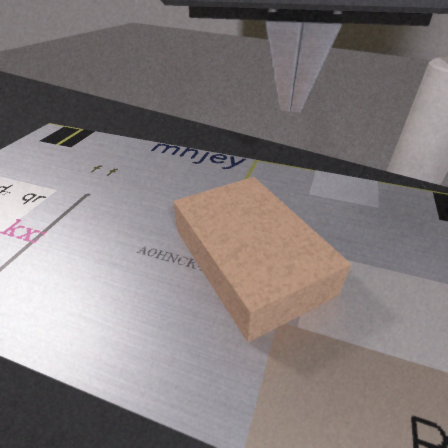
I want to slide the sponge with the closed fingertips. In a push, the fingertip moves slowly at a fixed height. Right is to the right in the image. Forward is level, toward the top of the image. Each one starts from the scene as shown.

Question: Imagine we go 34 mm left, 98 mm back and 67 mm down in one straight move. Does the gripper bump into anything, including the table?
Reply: Yes.

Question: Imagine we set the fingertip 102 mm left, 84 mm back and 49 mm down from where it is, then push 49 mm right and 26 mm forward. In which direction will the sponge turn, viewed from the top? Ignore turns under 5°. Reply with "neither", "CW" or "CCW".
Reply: CW

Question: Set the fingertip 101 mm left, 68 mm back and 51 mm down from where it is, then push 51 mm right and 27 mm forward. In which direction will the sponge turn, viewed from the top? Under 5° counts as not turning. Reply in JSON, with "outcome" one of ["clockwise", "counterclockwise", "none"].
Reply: {"outcome": "clockwise"}

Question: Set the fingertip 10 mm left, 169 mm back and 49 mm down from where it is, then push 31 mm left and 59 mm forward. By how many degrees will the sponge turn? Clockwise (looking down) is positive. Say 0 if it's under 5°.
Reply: 22

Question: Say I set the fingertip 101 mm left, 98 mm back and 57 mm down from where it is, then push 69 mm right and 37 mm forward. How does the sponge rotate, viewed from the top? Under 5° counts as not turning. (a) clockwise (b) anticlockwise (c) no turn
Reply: a

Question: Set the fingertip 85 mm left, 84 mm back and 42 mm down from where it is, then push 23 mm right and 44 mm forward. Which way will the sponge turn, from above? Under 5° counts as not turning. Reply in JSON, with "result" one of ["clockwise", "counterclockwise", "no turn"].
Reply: {"result": "clockwise"}
